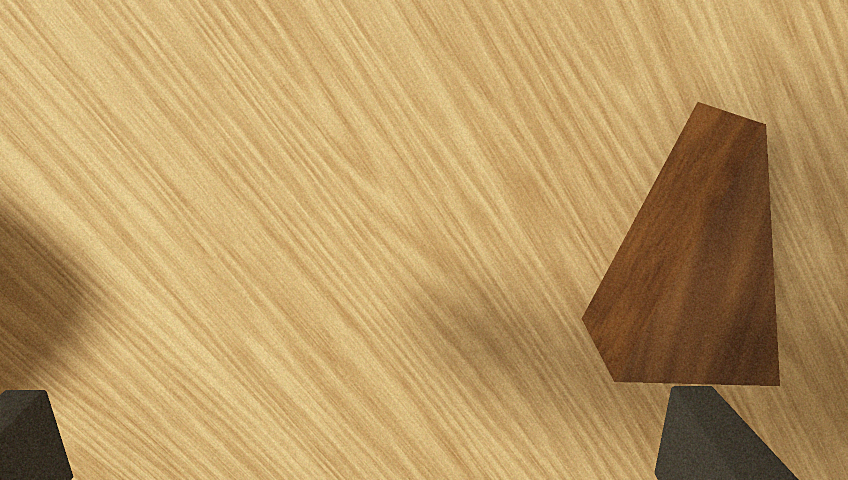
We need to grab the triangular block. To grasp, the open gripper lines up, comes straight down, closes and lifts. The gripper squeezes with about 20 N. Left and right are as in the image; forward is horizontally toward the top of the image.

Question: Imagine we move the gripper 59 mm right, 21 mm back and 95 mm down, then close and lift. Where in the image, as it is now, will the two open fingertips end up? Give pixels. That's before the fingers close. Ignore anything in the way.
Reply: (422, 284) and (715, 283)

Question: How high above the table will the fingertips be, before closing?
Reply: 20 mm

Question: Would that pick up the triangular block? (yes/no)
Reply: no

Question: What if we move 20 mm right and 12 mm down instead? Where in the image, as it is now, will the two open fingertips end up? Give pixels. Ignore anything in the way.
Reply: (207, 389) and (743, 386)

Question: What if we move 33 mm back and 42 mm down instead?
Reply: (191, 422) and (575, 420)
